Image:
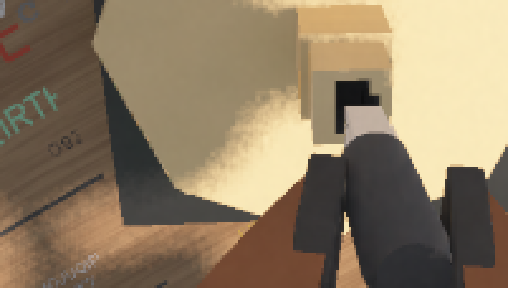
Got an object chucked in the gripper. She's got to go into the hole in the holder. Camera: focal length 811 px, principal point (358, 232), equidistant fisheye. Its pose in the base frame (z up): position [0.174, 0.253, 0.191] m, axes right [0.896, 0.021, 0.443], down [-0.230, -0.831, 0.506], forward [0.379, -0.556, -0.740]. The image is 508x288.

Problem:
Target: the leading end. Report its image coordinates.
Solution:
(361, 135)
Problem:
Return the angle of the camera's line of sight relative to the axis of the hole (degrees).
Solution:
25.6°
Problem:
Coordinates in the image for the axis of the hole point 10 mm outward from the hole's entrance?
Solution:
(357, 129)
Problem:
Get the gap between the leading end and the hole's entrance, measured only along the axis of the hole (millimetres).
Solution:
18.3 mm
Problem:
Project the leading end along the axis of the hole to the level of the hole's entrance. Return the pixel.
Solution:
(352, 95)
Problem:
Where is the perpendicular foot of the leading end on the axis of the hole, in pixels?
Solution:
(361, 149)
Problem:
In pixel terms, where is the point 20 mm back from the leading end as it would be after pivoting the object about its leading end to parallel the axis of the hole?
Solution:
(374, 192)
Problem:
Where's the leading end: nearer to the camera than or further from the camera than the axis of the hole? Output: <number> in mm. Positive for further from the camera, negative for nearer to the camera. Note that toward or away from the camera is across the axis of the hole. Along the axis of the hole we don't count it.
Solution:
-2.7
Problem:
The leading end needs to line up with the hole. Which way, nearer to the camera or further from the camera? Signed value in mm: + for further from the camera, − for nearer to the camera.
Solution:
2.7
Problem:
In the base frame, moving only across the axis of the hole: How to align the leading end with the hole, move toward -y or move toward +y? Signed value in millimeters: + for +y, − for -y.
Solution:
-2.8
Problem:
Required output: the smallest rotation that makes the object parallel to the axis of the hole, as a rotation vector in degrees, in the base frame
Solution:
[5, -2, 2]
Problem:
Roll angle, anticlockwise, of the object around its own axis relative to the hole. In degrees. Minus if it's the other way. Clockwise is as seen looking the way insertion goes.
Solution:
-2.3
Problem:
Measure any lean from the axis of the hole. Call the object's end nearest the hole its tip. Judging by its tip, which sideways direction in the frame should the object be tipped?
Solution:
Right
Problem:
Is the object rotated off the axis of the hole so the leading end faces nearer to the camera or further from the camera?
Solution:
further
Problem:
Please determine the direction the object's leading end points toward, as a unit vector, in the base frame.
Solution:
[0.32, -0.08, -0.94]
